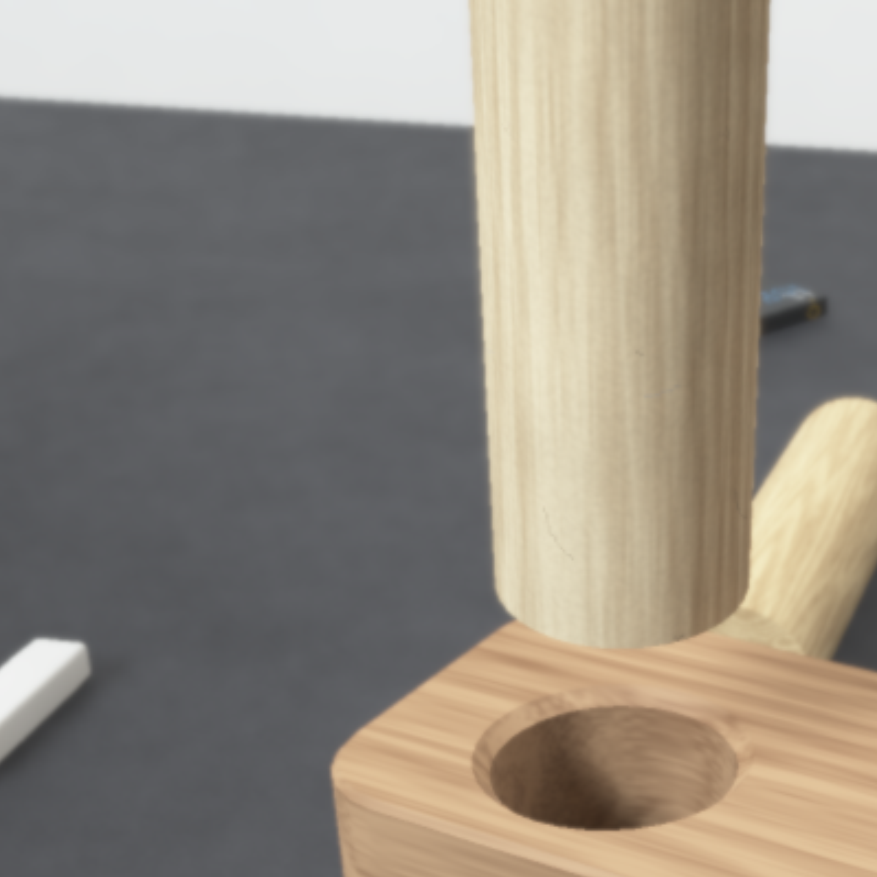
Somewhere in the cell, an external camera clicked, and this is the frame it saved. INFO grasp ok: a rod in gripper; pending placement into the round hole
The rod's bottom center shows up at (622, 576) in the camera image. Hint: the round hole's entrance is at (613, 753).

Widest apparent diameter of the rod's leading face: 254 px
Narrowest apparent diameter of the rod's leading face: 136 px
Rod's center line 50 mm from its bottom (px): (620, 138)
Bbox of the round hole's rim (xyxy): [488, 692, 737, 820]
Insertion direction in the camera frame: [0.02, 0.90, 0.44]
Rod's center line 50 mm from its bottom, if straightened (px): (605, 121)
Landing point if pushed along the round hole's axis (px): (629, 760)

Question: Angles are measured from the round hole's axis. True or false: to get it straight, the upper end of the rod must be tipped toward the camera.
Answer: False

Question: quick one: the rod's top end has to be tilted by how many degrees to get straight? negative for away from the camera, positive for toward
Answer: -7°

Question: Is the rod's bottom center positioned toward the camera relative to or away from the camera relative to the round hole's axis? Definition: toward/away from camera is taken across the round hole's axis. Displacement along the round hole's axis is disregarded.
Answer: Toward

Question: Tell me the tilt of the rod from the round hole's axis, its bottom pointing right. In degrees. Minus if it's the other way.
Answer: -2

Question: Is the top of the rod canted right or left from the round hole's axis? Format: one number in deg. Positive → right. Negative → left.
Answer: +2
